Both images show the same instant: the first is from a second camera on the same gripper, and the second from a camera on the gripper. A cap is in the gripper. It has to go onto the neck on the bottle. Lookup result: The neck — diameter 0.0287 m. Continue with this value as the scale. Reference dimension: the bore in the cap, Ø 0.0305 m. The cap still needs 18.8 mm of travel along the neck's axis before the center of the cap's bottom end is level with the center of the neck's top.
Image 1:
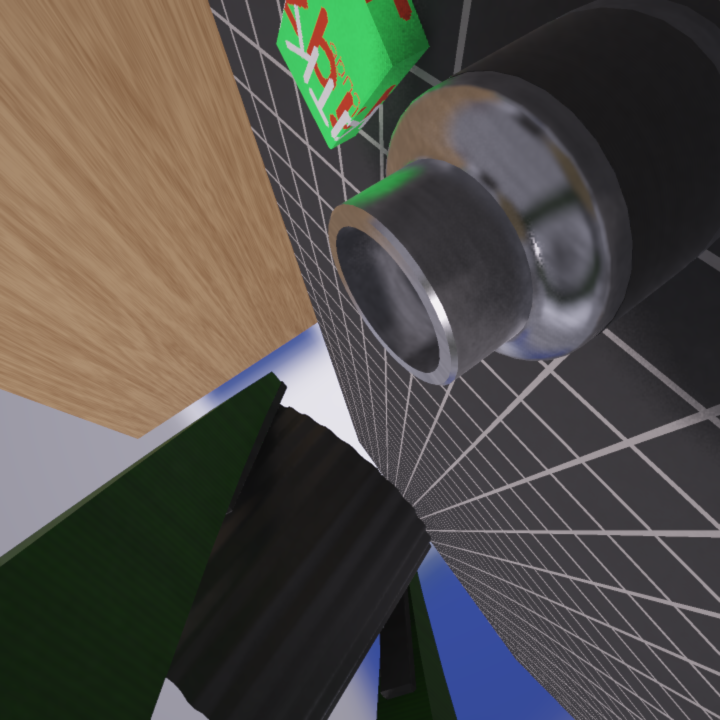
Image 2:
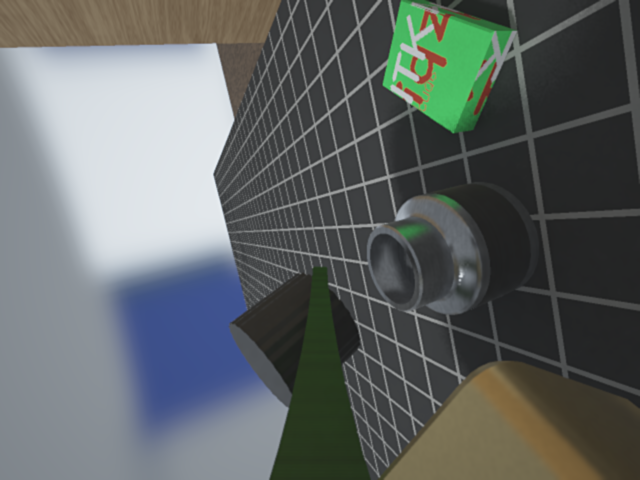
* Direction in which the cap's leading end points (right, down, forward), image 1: [0.62, -0.64, 0.45]
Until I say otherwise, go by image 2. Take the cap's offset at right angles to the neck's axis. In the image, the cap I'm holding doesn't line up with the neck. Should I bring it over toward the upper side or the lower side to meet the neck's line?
upper
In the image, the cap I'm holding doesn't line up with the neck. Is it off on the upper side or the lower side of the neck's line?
lower
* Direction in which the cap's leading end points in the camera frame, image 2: [0.71, -0.50, 0.50]
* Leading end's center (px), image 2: x=323, y=312
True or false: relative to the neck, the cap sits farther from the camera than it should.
True
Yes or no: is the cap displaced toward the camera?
No
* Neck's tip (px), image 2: x=390, y=268
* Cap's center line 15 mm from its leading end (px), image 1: x=276, y=557
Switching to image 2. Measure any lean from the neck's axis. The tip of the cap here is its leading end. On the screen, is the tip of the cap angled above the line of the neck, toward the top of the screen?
Yes
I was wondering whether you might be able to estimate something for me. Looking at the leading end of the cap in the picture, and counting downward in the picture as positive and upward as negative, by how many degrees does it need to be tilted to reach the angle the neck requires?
+19°
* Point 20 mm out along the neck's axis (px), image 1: x=263, y=384
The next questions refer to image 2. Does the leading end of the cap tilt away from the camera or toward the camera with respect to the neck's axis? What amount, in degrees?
7° away
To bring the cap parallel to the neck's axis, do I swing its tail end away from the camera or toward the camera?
Away
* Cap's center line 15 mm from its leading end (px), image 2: x=292, y=339
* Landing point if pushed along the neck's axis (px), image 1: x=429, y=412
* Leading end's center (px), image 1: x=341, y=478
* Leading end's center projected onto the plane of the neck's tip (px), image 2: x=368, y=296
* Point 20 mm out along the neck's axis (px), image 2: x=335, y=287
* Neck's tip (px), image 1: x=383, y=304
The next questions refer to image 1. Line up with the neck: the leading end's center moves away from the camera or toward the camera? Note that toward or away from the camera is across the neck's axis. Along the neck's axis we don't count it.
Toward
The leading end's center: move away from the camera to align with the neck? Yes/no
No
